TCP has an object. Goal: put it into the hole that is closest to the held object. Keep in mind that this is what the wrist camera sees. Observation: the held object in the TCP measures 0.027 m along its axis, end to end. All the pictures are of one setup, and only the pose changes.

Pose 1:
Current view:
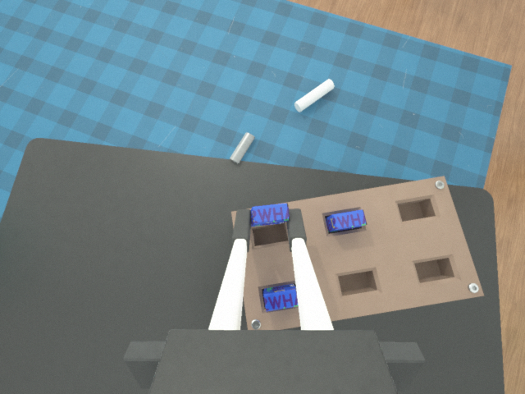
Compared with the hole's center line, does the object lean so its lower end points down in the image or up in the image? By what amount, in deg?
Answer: Up, 2 deg

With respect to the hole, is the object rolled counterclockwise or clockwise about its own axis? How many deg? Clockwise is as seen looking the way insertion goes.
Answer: Clockwise, 2 deg

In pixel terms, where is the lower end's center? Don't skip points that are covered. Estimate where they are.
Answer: x=265, y=217

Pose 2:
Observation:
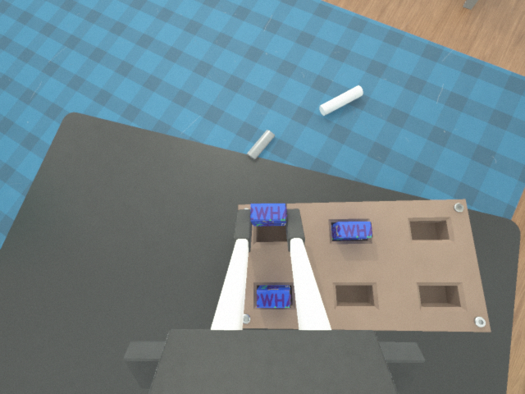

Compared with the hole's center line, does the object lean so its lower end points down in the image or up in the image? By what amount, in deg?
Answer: 0 deg

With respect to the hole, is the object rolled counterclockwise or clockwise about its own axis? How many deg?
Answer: 0 deg

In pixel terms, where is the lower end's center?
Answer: x=268, y=218

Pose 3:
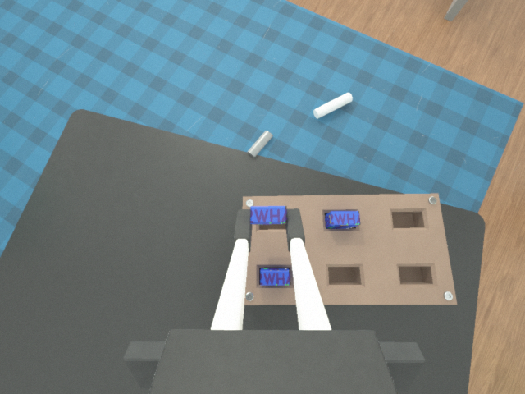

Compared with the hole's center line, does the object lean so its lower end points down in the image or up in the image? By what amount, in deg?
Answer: Up, 6 deg

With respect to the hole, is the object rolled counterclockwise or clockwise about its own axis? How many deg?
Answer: 0 deg

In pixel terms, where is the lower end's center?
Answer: x=268, y=216

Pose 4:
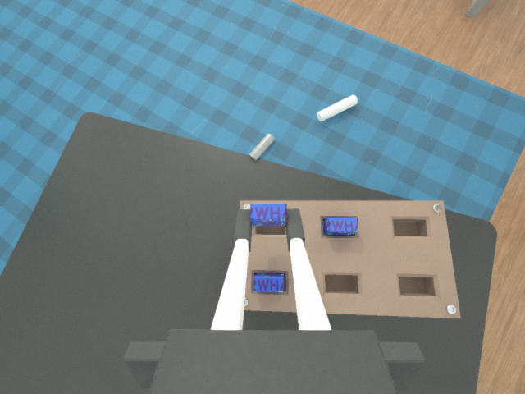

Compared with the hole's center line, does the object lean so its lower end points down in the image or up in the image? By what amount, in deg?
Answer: 0 deg

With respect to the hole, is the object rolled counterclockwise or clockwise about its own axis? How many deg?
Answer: Counterclockwise, 2 deg

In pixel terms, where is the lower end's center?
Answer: x=268, y=218
